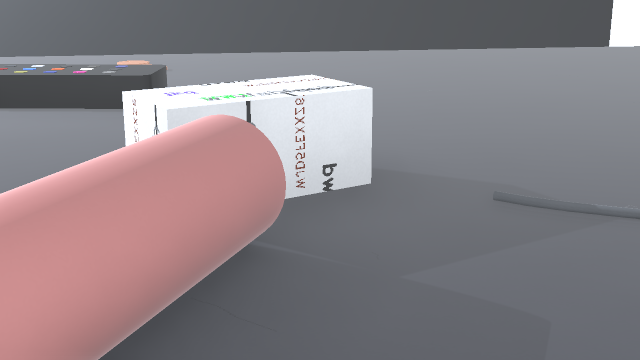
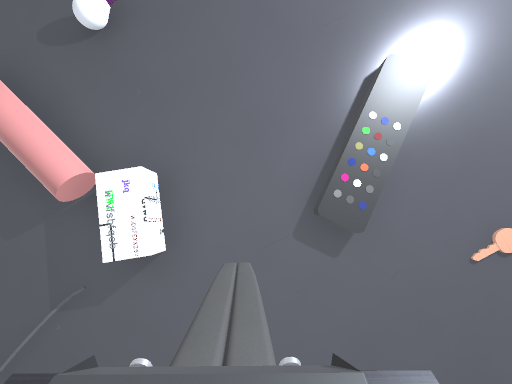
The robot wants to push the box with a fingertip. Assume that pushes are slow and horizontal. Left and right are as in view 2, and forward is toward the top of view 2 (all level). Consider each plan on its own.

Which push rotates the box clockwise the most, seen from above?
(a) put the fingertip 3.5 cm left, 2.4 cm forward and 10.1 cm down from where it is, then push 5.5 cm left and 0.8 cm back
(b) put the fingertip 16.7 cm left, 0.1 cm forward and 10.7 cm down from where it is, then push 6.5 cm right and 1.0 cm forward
(a)
